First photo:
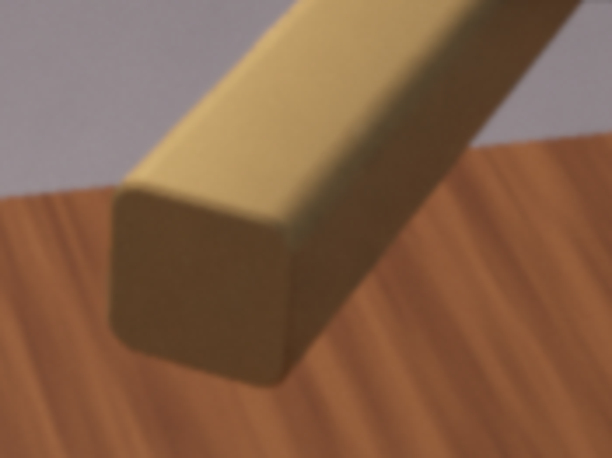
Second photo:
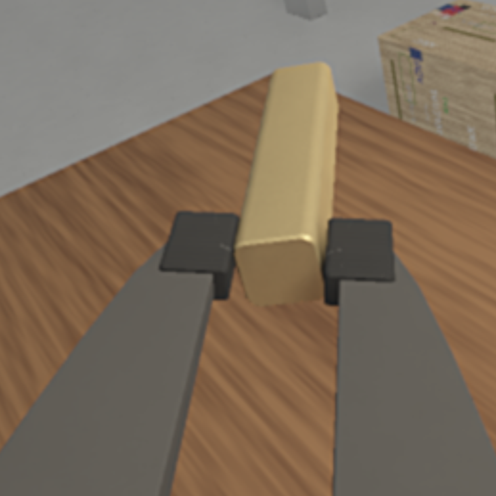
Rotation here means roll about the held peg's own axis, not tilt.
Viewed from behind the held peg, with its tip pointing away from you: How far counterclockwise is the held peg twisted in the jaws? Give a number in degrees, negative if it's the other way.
12

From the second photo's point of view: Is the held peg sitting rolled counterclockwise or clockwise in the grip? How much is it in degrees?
12° counterclockwise

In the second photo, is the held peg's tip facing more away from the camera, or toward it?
away

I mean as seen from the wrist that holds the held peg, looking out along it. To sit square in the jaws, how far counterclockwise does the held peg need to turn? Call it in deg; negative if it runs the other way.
-12
